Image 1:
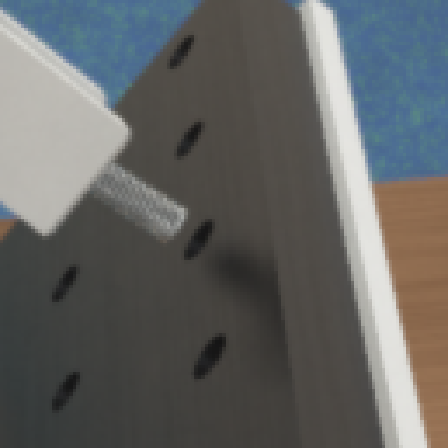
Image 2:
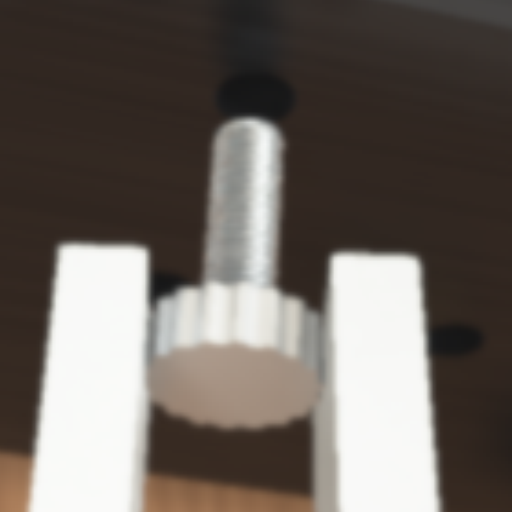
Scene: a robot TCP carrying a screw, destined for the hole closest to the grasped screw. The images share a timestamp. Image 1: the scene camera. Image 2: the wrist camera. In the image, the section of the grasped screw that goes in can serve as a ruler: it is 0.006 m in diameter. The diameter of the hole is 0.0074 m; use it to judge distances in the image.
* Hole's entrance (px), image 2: (255, 99)
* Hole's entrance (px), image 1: (198, 240)
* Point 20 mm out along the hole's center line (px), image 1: (93, 170)
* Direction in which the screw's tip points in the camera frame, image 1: [0.81, 0.54, 0.24]
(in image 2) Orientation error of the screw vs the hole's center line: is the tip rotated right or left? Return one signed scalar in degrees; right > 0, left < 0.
2.4
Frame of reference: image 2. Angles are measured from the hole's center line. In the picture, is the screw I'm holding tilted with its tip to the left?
No
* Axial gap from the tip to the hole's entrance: 4.3 mm
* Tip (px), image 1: (174, 226)
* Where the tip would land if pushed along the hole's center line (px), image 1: (196, 240)
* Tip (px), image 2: (249, 139)
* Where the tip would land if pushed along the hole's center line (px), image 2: (249, 101)
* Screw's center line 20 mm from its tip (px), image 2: (235, 338)
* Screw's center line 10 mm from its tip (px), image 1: (121, 190)
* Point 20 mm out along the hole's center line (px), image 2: (253, 290)
